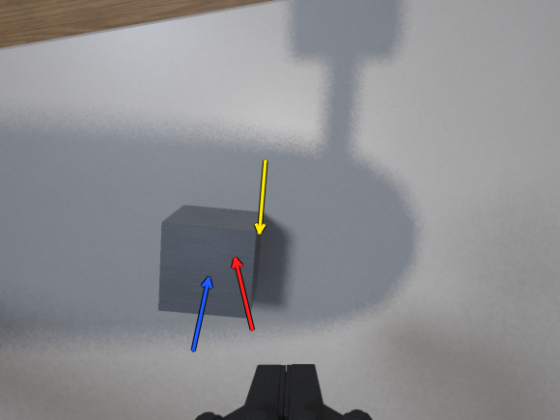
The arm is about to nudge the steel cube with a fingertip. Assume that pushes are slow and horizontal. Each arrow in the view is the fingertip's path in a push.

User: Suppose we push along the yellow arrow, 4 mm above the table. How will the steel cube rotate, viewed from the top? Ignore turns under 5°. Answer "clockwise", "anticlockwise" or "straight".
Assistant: clockwise
